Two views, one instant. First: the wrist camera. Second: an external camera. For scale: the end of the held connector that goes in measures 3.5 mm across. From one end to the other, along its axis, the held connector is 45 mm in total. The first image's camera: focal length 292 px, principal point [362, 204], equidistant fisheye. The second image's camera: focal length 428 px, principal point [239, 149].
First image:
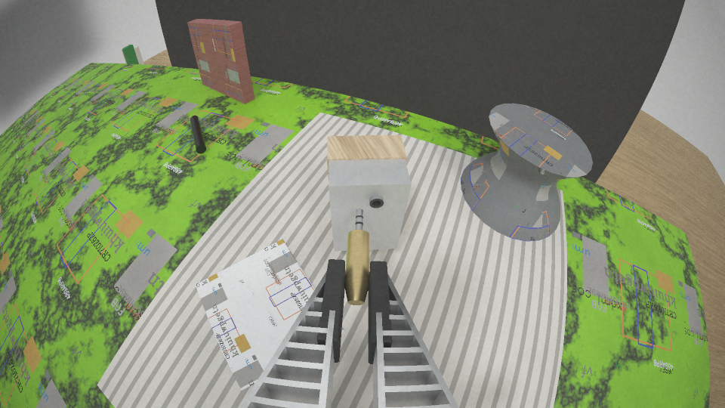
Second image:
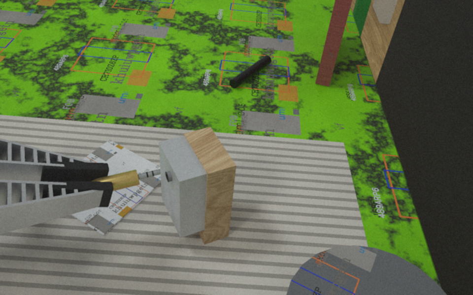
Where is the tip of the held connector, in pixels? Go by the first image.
[359, 210]
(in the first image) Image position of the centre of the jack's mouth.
[376, 203]
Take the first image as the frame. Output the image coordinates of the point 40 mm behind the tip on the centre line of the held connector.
[356, 291]
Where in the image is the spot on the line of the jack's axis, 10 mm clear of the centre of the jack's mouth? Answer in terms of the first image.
[378, 220]
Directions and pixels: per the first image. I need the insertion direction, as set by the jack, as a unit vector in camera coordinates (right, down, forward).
[-0.07, -0.76, 0.65]
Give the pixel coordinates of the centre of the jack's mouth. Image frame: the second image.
[167, 176]
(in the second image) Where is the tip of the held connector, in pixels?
[160, 171]
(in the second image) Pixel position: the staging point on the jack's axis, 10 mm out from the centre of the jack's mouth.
[151, 181]
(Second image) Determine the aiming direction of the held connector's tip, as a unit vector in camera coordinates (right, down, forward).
[0.93, -0.22, 0.28]
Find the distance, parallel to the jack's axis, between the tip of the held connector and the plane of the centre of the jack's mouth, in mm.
1.9 mm
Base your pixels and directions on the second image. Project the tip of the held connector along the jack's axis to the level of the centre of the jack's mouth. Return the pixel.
[163, 170]
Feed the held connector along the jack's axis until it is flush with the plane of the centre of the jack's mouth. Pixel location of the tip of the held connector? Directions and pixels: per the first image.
[359, 207]
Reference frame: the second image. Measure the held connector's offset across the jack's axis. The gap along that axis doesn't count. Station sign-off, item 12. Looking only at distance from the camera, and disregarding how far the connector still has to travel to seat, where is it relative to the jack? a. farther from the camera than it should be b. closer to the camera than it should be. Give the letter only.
a
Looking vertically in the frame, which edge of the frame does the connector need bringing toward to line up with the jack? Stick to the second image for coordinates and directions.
The bottom edge
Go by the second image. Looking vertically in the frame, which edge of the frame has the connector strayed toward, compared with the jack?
The top edge
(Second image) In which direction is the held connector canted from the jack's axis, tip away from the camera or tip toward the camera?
Toward
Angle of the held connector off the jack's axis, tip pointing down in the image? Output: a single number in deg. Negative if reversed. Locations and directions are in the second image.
2
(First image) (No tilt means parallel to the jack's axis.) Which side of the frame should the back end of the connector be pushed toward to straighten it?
Right
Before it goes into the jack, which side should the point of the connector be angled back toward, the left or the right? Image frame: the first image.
It should be angled back toward the left.
